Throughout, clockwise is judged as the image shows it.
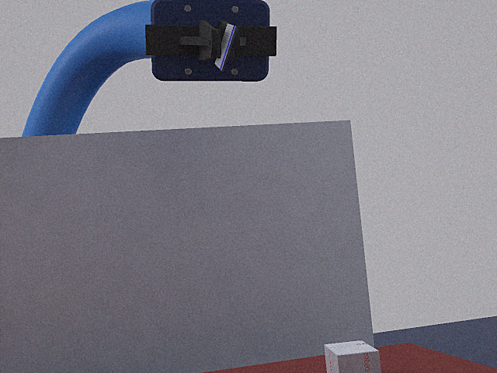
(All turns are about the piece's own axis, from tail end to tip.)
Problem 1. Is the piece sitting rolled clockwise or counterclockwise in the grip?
Clockwise
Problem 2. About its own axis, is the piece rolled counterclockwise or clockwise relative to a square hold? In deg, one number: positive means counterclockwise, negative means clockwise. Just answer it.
-17.5
